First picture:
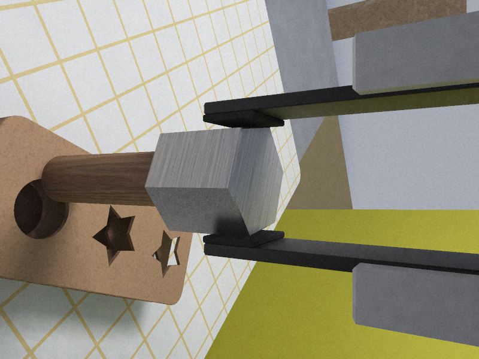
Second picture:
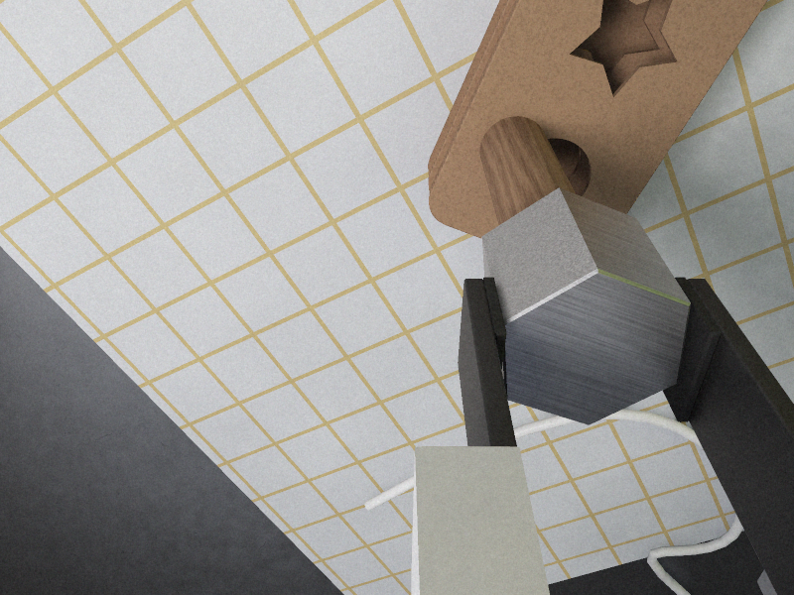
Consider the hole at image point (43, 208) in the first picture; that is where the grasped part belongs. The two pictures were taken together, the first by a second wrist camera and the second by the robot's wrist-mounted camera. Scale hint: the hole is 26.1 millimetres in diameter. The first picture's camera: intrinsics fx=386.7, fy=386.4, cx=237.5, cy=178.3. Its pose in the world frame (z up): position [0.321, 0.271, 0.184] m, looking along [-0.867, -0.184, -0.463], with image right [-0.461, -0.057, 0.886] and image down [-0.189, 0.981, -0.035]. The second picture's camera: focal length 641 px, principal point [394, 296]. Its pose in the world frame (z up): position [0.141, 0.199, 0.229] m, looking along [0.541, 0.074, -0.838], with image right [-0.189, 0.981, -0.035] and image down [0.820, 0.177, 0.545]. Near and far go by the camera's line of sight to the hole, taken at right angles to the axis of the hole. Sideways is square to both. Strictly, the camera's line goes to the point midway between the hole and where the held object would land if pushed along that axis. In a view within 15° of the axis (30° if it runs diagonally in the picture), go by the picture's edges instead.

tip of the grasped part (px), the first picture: [63, 178]
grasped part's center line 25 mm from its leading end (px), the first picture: [101, 178]
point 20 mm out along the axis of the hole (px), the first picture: [75, 208]
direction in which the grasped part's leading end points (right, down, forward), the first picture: [-0.87, 0.00, 0.50]
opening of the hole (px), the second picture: [550, 177]
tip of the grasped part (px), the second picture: [513, 148]
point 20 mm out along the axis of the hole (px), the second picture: [561, 203]
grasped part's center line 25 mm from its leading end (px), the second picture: [526, 183]
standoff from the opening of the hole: 0.7 mm
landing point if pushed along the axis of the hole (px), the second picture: [513, 147]
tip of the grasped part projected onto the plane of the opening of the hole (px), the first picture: [62, 178]

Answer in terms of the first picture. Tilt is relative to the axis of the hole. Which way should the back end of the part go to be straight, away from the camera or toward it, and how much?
Away from the camera, 2.4 degrees.

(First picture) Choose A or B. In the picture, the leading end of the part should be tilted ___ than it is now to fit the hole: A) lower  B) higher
A

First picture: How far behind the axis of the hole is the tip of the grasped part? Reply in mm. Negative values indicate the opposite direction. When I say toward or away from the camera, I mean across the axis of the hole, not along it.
9.6

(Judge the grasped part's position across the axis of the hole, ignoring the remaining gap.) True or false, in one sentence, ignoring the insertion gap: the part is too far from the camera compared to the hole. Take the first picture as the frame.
True, it is too far from the camera.
